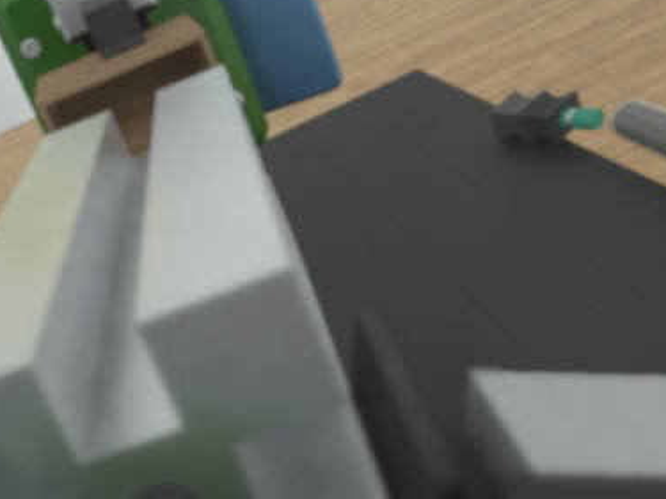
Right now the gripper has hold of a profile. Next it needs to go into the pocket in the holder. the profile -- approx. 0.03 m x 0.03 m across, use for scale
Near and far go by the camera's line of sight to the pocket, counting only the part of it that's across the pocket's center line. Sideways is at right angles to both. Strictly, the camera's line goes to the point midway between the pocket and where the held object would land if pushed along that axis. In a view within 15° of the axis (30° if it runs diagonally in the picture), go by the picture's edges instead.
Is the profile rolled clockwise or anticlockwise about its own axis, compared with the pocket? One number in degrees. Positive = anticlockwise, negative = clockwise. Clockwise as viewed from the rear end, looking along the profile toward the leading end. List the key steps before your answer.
Across its leading end, its midline runs from x=83, y=219 to x=258, y=151
Matched to the pocket, that would run from x=83, y=219 to x=258, y=151
So it's rolled about 0°
Final answer: 0
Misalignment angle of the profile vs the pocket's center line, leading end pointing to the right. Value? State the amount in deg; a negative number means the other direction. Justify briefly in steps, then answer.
Leading end at x=170, y=186
50 mm back along its center line: x=168, y=357
If it were straight, that would be at x=235, y=356
The difference has a component of 63.4 px to the left
At about 10.28 px/mm, that's 63.4 / 10.28 = 6.2 mm
Its rear end leans asin(6.2 / 50) = 7° that way, so its leading end points to the right
Final answer: 7
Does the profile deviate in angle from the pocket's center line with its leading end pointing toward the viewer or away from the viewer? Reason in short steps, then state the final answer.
If it were straight, the profile would be seen about 21° from end-on
It's seen about 19° from end-on
Its rear end leans 21 - 19 = 2° toward the viewer, so its leading end points away from the viewer
Final answer: Away
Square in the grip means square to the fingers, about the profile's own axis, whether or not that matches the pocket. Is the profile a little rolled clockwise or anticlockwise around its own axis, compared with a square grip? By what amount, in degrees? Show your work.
Across its leading end, its midline runs from x=83, y=219 to x=258, y=151
Square in the fingers, that would run from x=75, y=183 to x=264, y=188
So it's rolled about 24° anticlockwise
Final answer: Anticlockwise, 24°
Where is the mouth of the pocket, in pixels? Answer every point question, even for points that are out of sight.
x=154, y=147
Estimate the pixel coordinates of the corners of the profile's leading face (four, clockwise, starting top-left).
x=45, y=136, x=223, y=64, x=292, y=234, x=120, y=300
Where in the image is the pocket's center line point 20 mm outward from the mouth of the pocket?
x=168, y=183
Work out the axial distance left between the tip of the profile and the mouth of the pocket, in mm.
21.1 mm
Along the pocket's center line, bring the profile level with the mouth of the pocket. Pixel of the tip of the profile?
x=155, y=147
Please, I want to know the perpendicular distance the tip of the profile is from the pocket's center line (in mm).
0.1 mm
